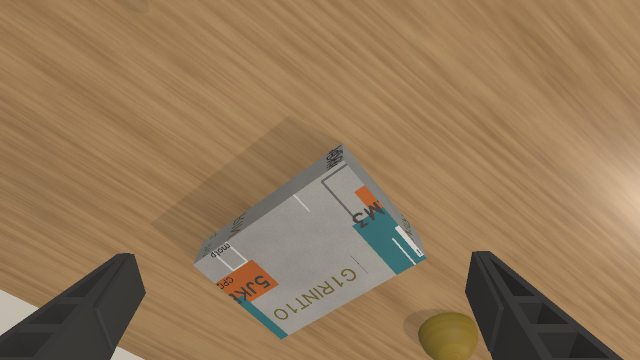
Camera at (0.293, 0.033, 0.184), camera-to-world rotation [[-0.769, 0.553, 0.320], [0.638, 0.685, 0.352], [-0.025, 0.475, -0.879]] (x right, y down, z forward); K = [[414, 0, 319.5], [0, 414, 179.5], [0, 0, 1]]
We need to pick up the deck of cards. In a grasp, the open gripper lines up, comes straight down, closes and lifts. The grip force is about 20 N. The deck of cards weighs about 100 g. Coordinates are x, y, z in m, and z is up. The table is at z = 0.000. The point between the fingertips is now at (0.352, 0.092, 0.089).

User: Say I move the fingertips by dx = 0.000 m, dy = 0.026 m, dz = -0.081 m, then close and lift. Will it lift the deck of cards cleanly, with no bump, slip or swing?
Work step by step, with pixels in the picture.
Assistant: Open fingertips: (247, 195) and (446, 193)
Their height above the table: 0.007 m
Way in: clear.
The fingers overlap it by 0.012 m from their tips.
They meet a corner or a slope.
That's too steep for friction to hold.
Answer: No
